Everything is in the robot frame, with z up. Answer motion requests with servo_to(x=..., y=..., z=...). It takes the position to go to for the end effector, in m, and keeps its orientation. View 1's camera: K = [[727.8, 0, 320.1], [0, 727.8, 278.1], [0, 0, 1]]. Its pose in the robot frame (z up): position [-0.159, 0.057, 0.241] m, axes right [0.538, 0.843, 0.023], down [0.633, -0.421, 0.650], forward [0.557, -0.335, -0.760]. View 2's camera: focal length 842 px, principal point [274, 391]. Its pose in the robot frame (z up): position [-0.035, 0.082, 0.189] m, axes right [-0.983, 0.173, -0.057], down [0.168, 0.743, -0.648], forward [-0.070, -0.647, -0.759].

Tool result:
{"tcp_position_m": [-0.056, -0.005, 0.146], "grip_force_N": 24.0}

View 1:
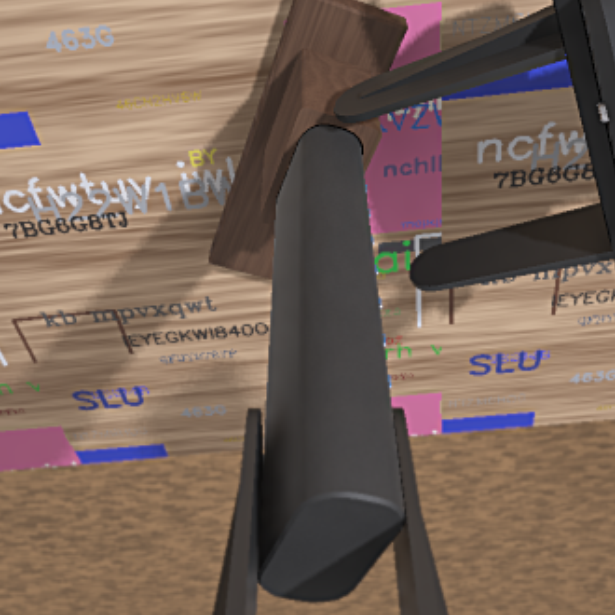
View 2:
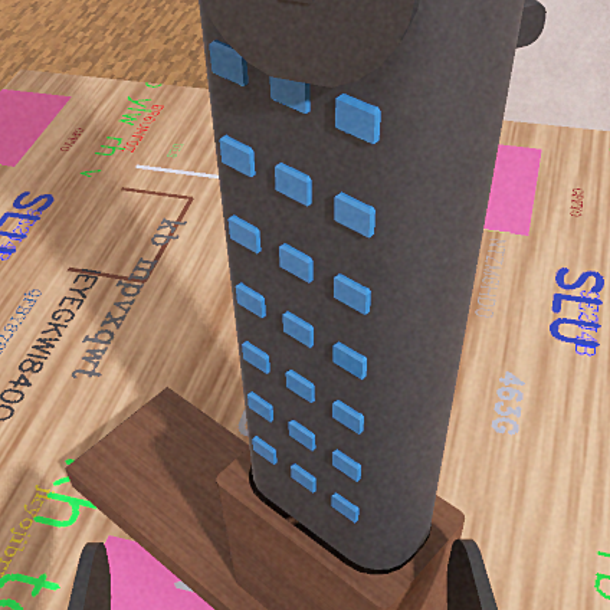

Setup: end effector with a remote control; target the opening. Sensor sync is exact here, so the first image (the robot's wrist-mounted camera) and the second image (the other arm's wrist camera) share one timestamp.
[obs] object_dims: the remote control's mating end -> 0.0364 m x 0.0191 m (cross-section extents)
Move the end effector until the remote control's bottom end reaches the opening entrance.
servo_to(x=-0.056, y=-0.005, z=0.146)
